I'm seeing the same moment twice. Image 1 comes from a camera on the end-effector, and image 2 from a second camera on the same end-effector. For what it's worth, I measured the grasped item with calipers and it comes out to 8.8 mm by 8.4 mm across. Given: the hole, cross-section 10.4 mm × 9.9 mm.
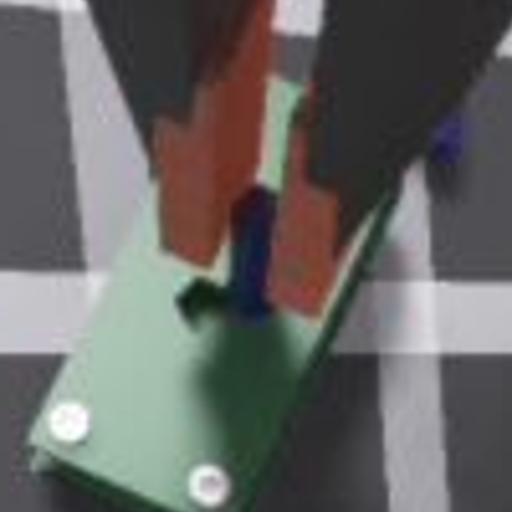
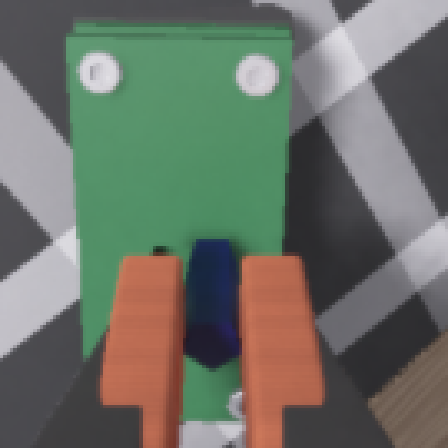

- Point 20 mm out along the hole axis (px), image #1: (203, 241)
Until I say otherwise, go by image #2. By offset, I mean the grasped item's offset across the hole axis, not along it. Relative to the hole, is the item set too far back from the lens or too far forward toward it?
Too far forward toward the lens, 4.3 mm.
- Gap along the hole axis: 2.4 mm
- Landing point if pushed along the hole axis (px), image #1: (253, 303)
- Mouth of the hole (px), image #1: (205, 304)
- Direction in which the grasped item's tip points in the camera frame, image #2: [0.00, -0.39, 0.92]
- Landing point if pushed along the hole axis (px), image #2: (212, 251)
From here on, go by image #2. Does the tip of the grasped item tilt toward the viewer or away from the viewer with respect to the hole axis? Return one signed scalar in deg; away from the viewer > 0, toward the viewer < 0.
0
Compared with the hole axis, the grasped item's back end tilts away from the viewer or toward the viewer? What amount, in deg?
0 degrees
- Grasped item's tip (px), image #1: (253, 296)
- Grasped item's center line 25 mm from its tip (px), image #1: (262, 215)
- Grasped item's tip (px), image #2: (212, 257)
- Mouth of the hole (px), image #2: (172, 268)
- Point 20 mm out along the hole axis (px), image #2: (163, 331)
